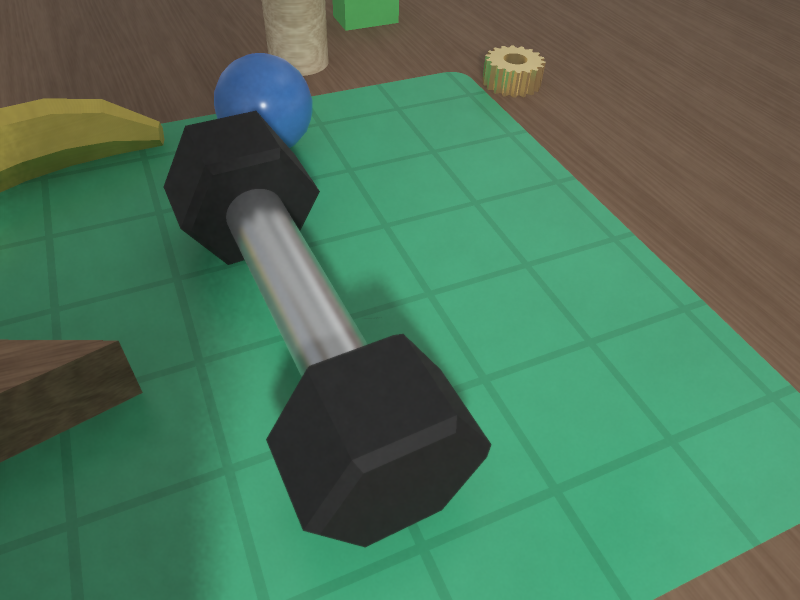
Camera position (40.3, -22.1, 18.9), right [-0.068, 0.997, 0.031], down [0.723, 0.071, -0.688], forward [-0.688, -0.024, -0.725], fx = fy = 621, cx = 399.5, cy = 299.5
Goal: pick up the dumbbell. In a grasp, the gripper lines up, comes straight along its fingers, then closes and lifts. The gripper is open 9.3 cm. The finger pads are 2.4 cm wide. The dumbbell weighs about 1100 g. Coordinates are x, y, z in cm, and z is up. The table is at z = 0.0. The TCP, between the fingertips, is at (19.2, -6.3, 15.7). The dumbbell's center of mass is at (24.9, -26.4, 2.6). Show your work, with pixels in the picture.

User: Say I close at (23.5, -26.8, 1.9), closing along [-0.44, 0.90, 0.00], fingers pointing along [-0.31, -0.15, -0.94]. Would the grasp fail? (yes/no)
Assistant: Open fingertips: (172, 310) and (407, 251)
Their height above the table: 1.9 cm
Way in: clear.
The fingers overlap it by 2.4 cm from their tips.
Width at the pads: 2.4 cm
Once gripped, the pads press on it head-on.
Weight: about 1100 g
Center of mass: (297, 292)
The pads can hold that.
Answer: no
